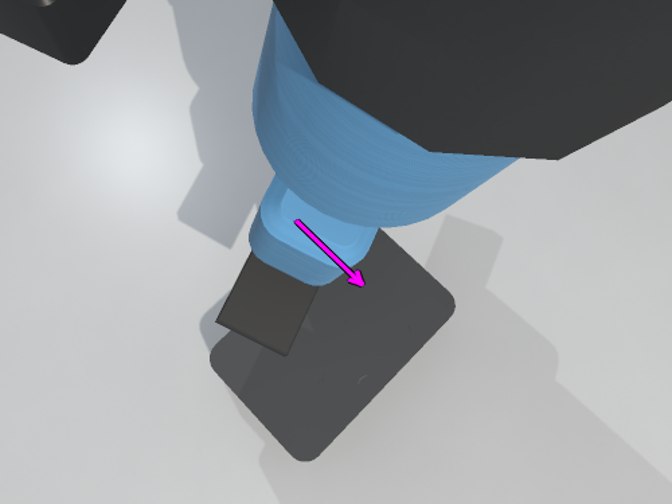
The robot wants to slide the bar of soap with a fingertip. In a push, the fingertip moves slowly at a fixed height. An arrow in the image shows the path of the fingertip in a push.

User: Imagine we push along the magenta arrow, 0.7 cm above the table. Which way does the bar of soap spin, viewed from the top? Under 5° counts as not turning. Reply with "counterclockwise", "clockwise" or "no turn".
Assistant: clockwise
